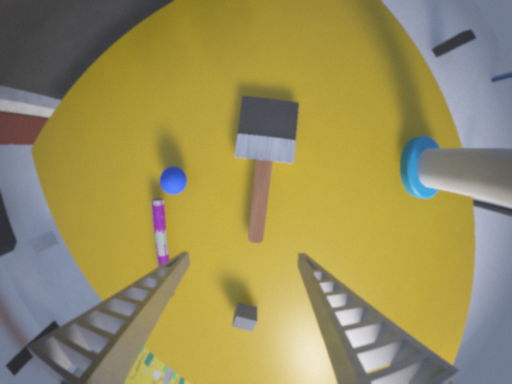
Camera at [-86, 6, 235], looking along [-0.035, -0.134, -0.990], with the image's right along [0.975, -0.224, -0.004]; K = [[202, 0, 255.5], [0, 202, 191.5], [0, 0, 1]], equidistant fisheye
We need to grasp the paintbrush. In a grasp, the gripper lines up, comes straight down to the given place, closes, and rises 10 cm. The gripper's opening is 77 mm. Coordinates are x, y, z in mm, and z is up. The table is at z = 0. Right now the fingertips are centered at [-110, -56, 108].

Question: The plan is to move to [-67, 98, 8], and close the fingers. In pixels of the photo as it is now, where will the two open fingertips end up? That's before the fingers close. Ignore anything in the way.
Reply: [221, 85] and [287, 85]

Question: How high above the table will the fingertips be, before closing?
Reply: 8 mm

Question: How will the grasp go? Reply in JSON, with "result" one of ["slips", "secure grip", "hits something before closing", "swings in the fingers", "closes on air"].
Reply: {"result": "closes on air"}

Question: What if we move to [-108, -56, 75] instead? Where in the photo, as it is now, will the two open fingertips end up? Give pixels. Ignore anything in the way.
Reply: [202, 241] and [291, 241]

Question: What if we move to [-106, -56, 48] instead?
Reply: [211, 230] and [290, 230]
